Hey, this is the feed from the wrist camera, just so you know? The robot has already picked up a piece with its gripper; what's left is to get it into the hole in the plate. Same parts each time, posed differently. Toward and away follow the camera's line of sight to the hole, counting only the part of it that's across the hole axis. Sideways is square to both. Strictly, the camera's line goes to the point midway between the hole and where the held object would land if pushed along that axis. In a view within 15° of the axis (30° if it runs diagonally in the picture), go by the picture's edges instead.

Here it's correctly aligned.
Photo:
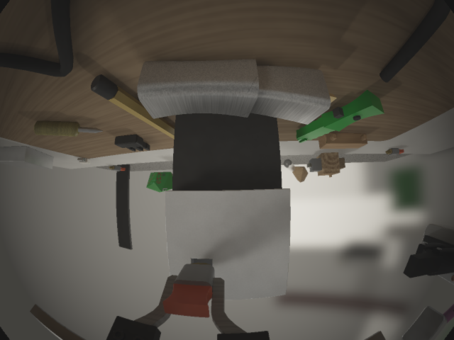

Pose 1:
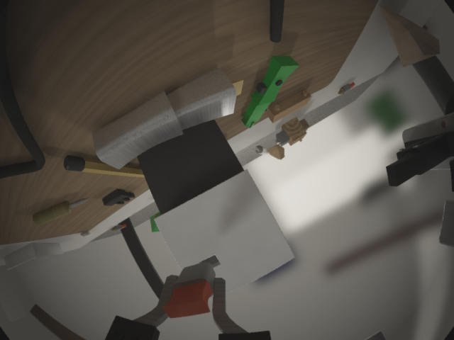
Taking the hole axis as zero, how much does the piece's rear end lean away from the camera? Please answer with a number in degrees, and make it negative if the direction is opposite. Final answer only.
3

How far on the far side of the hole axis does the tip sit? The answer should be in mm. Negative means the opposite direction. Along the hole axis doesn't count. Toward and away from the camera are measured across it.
-2.7

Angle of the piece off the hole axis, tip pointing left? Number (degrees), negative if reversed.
2

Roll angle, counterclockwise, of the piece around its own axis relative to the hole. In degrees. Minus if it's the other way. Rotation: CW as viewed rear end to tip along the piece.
-8
